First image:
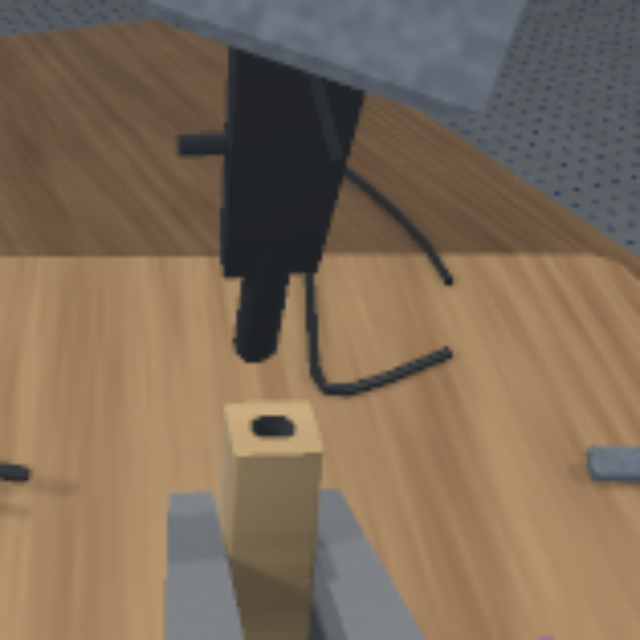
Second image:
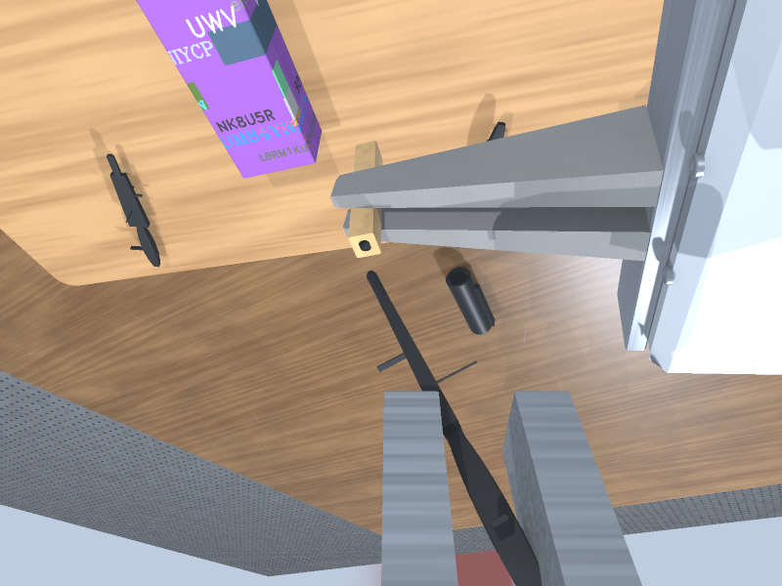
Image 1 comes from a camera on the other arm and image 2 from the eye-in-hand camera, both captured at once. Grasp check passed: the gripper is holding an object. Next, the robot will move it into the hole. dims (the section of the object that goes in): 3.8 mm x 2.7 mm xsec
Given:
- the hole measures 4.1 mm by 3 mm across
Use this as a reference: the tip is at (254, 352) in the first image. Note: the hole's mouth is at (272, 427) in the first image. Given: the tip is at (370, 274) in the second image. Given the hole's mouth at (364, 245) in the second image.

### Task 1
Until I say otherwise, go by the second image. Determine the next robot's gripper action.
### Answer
Tilt the object's back end 21 degrees left and 6 degrees away from the camera, pivoting on its tip. Move the object 1.8 mm left and 1.9 mm towards the camera. Then slide it straight in.
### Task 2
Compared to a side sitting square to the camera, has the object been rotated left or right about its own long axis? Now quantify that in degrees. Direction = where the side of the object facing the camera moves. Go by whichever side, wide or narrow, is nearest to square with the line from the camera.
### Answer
0 degrees
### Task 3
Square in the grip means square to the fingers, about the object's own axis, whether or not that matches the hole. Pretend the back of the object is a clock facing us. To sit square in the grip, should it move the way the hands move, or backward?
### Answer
It should move the way the hands move, 18°.
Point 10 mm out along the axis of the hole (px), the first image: (279, 327)
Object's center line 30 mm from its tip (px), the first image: (292, 106)
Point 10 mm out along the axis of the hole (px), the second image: (363, 273)
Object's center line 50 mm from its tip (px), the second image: (456, 439)
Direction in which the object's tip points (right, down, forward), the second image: [-0.36, -0.66, 0.66]
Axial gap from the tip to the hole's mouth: 8.3 mm
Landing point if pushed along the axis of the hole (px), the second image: (371, 251)
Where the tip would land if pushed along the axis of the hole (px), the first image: (248, 436)
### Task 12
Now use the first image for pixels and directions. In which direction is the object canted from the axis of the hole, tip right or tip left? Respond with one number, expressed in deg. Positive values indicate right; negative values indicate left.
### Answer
-3
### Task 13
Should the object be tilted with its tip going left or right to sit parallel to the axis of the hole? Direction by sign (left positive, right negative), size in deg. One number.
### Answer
-3
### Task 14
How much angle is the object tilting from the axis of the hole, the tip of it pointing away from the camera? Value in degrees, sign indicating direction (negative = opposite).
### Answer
21
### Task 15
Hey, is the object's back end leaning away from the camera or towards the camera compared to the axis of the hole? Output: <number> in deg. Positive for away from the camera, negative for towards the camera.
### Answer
-21
